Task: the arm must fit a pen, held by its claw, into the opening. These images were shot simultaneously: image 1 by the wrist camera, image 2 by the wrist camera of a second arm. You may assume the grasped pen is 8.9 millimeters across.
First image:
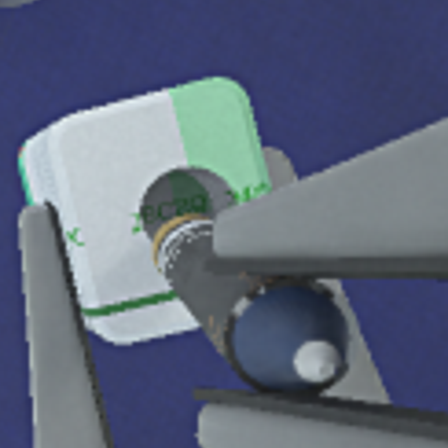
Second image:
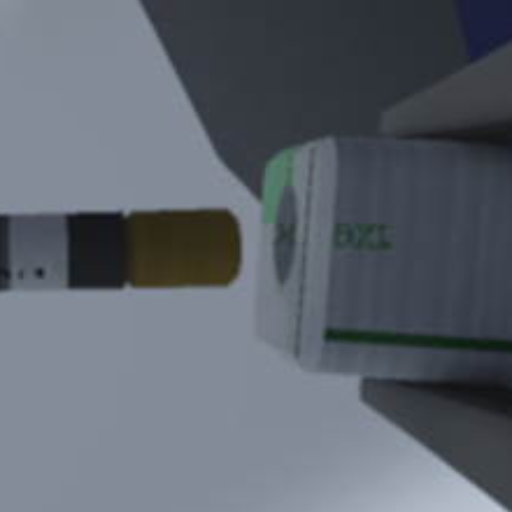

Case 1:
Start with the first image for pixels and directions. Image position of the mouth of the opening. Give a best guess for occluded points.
[188, 211]

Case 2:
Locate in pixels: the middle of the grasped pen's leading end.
[189, 249]

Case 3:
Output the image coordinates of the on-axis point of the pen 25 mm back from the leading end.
[204, 263]

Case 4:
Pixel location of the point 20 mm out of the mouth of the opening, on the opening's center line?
[213, 210]

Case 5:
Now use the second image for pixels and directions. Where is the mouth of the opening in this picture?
[285, 234]

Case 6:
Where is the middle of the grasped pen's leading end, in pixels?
[235, 247]

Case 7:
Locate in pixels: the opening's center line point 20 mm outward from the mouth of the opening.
[108, 225]

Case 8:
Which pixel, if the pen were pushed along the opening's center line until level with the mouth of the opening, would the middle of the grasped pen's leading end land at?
[292, 250]

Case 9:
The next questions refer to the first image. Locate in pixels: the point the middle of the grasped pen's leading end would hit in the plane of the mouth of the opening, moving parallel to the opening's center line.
[182, 248]

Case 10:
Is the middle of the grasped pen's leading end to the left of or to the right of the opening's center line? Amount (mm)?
0.6 mm left

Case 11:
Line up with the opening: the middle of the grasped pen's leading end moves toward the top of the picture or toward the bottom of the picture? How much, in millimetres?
4.9 mm up

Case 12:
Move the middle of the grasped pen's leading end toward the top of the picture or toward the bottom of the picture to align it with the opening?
up

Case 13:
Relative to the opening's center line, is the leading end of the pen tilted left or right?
right

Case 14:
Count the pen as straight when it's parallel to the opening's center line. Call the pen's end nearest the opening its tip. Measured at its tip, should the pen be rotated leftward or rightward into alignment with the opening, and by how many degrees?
Leftward, 4°

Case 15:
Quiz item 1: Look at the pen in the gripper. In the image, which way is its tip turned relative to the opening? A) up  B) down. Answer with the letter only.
A
